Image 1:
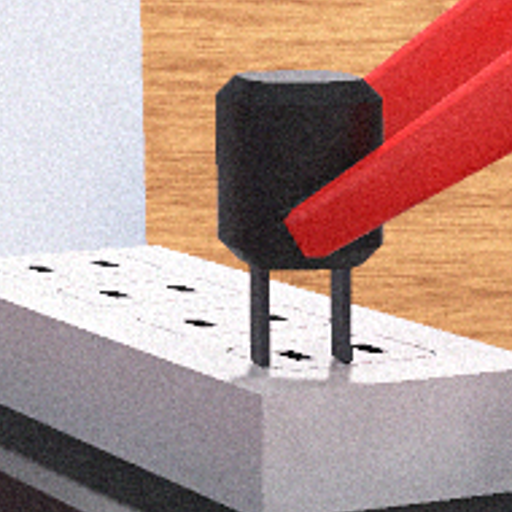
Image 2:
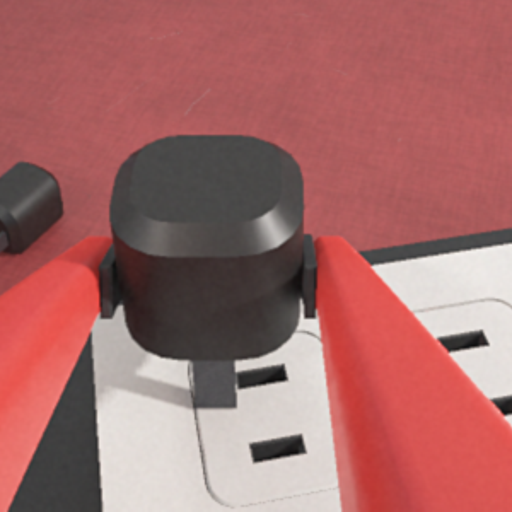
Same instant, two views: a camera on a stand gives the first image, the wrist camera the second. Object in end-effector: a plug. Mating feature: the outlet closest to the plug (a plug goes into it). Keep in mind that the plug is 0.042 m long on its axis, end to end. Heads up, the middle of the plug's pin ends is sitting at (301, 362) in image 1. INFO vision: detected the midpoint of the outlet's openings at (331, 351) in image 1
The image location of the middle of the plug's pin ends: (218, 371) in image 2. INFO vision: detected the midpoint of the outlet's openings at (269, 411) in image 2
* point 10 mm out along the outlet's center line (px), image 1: (331, 287)
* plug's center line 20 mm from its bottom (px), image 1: (299, 229)
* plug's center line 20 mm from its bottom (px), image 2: (213, 288)
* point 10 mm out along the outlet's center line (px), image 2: (269, 371)
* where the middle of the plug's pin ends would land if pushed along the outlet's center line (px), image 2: (218, 371)
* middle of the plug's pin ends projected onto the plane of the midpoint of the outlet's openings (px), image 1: (301, 363)
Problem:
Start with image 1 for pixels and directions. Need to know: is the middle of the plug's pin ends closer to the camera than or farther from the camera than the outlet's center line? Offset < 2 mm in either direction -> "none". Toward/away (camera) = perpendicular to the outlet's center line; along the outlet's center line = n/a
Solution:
closer
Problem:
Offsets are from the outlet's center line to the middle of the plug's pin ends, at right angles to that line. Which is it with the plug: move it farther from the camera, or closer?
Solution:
Move it farther from the camera, 10 mm.
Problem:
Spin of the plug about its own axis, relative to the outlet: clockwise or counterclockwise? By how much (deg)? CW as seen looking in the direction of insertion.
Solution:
12° clockwise
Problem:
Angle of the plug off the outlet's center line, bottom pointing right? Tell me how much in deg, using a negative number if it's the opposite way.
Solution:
0
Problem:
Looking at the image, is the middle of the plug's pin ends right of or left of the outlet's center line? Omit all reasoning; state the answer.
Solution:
left
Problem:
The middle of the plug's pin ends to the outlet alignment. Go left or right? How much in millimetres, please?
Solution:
5 mm right
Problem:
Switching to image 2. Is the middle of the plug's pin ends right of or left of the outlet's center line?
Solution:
left
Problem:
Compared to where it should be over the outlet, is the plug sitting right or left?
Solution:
left
